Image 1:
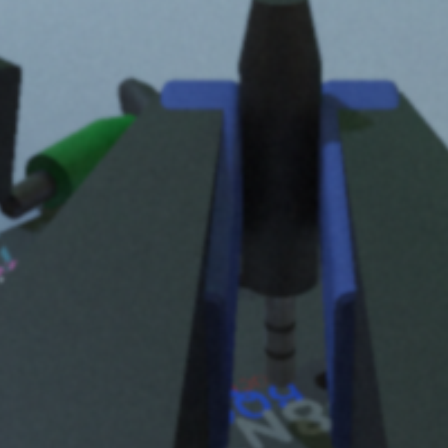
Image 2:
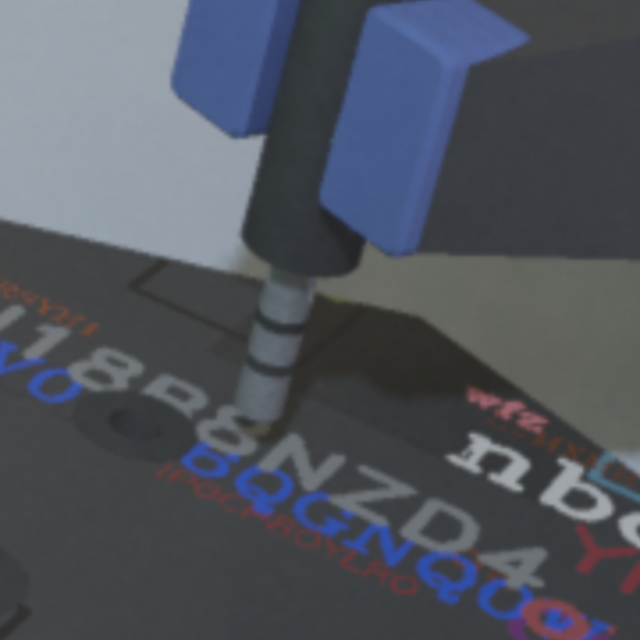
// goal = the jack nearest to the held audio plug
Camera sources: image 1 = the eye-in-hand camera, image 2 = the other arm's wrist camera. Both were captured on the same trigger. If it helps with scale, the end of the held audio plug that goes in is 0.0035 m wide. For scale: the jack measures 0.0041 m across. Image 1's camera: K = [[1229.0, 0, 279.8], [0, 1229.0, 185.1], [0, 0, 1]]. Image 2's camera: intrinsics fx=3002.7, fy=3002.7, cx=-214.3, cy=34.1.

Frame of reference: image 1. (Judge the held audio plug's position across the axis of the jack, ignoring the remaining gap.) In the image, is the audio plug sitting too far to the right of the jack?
No
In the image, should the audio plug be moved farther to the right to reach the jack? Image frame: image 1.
Yes
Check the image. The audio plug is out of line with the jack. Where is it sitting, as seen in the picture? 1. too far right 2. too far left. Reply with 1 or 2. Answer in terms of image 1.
2
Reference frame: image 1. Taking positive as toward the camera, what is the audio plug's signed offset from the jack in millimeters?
+6 mm
